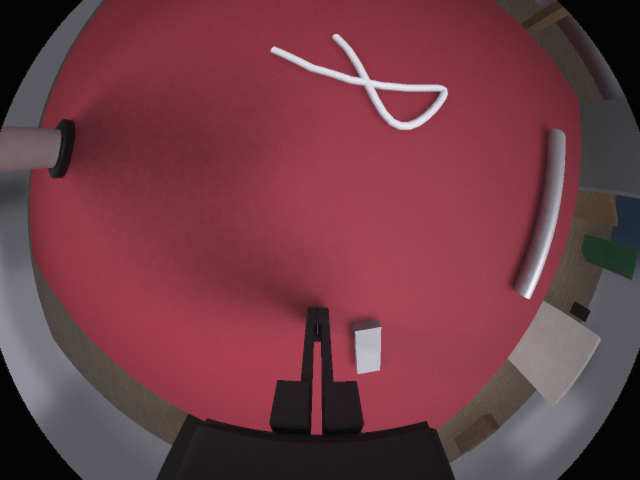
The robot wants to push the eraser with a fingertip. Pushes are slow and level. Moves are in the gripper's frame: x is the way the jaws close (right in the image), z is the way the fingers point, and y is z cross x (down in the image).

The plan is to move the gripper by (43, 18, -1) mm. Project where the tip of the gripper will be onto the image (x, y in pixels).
(368, 334)

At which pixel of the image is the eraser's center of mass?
(367, 348)

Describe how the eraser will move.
It slides, and turns clockwise by about 35° (seen from above).

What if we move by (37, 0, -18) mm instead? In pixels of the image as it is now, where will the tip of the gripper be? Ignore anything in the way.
(368, 331)
